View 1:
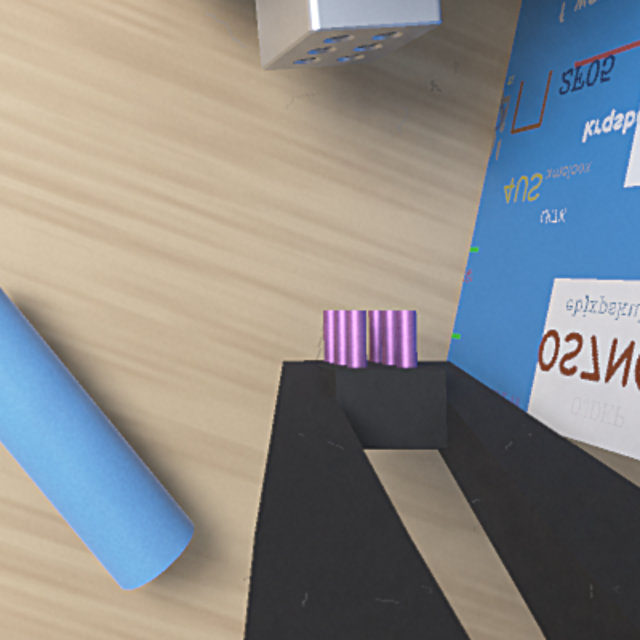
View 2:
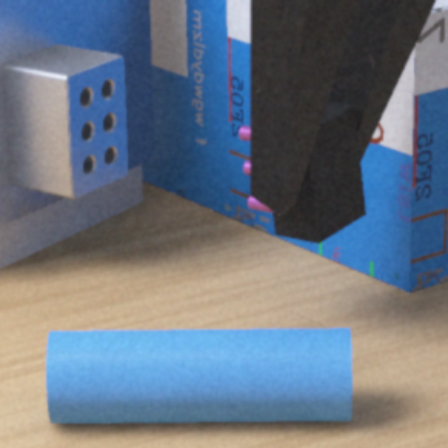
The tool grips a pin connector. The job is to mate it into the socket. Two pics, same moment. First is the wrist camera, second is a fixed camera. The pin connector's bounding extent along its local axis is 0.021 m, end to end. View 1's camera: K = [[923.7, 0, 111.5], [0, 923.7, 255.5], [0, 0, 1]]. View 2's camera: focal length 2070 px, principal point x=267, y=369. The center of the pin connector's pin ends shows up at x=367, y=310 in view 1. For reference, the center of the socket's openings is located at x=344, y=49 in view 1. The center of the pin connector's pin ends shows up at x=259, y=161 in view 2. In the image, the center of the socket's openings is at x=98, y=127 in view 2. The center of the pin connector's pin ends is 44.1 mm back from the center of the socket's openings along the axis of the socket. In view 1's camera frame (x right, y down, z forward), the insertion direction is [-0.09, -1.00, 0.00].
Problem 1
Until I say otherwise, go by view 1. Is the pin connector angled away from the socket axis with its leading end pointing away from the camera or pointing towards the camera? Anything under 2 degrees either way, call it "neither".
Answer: Away
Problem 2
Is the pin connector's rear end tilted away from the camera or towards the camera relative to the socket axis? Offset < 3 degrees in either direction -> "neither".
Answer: Towards
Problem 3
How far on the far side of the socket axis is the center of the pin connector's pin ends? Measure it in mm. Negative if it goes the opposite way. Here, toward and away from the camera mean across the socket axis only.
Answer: 0.3
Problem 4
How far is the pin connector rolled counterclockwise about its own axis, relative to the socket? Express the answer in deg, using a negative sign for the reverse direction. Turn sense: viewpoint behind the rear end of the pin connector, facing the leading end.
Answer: 6
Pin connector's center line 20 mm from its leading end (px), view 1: x=369, y=430
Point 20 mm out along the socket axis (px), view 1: x=355, y=167
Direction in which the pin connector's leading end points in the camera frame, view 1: [0.00, -1.00, 0.06]
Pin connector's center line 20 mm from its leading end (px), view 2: x=332, y=174
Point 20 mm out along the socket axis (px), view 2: x=169, y=141
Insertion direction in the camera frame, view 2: [-0.83, -0.22, 0.51]
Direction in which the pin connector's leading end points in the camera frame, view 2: [-0.78, -0.20, 0.60]
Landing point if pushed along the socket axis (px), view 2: x=99, y=129
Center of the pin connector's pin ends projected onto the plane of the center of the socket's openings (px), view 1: x=344, y=49
